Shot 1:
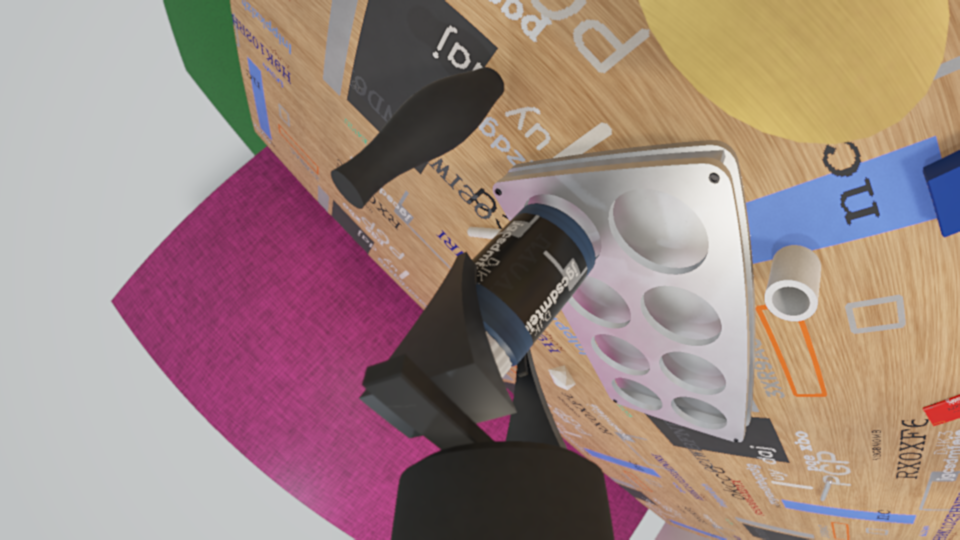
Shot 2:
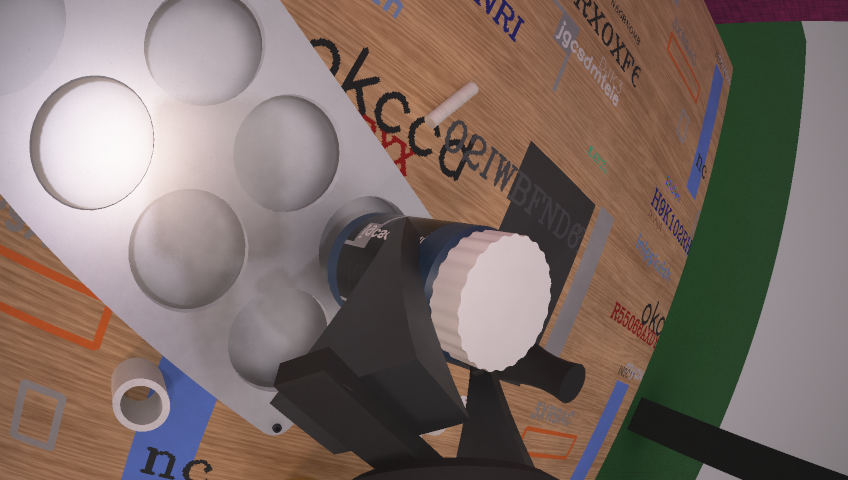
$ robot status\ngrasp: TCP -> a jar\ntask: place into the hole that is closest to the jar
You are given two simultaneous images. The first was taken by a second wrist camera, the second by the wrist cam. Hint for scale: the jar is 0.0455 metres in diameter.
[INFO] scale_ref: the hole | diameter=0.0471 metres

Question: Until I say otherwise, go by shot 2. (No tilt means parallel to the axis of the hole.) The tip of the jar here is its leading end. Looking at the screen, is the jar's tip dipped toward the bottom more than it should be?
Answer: Yes
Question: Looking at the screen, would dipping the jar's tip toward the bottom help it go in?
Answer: No
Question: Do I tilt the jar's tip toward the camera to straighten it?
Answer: No.
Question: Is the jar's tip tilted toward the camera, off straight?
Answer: Yes.
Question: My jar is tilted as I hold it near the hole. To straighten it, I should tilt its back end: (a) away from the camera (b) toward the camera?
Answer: b
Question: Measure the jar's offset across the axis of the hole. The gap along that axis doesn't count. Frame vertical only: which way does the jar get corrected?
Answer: Toward the top
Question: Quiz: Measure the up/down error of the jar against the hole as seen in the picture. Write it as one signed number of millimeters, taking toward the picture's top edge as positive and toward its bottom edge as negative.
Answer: -5.7 mm
